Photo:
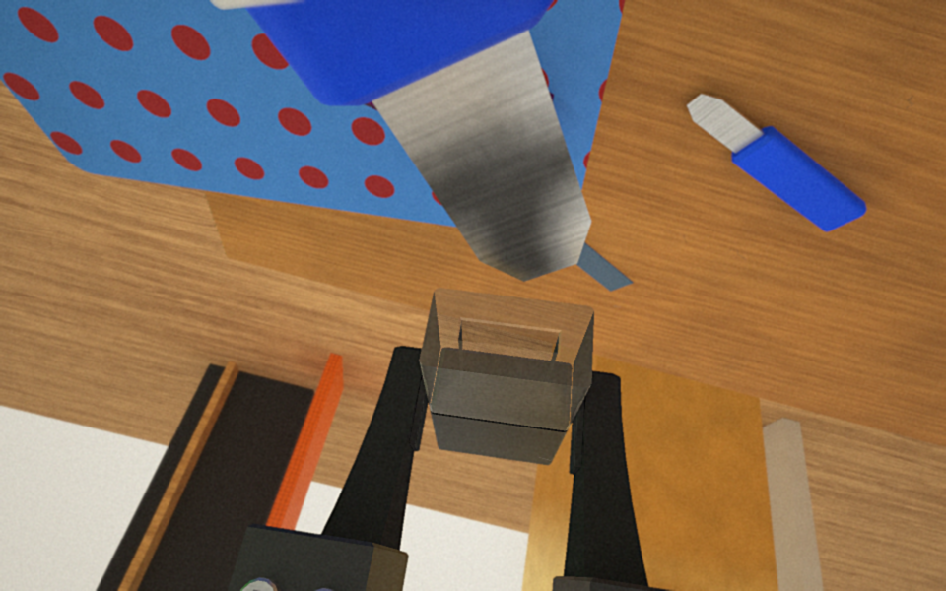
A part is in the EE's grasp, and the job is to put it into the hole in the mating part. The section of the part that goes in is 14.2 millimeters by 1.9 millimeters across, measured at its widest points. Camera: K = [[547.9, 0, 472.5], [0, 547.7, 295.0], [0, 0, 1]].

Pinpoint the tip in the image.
(549, 269)

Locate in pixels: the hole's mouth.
(509, 335)

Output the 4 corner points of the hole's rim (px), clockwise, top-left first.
(461, 319), (559, 331), (558, 351), (458, 338)

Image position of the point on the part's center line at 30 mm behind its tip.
(464, 97)

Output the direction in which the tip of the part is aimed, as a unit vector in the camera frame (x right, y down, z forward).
[0.37, 0.48, 0.80]

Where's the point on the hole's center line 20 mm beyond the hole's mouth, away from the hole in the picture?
(517, 265)

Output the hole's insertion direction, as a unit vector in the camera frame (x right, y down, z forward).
[0.00, 0.51, 0.86]

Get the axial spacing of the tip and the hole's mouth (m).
0.017 m

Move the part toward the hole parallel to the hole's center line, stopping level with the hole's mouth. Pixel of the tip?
(536, 328)

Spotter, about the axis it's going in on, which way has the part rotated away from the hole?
Counterclockwise

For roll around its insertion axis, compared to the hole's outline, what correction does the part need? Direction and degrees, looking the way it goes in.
Clockwise 17°

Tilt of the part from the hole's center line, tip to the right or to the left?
Right

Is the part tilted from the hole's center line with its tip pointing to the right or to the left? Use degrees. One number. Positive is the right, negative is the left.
21

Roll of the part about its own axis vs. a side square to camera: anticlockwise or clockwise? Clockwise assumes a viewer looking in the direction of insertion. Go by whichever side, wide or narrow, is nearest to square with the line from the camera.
Clockwise

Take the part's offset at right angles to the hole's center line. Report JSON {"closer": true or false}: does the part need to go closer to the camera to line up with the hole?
{"closer": true}

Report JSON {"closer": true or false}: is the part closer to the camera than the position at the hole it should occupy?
{"closer": false}
